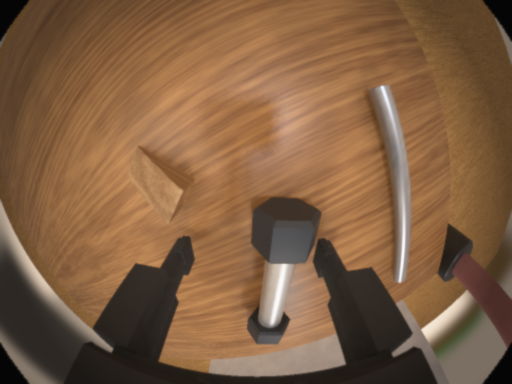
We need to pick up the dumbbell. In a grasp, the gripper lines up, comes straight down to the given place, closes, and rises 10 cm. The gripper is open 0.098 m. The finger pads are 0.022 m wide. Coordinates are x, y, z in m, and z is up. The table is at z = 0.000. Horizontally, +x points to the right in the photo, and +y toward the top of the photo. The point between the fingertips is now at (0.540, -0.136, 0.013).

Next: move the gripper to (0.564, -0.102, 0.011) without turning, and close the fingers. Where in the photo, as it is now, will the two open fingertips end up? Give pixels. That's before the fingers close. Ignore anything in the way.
(218, 209) and (349, 210)

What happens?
It swings in the fingers, since they grip too far from its center of mass.
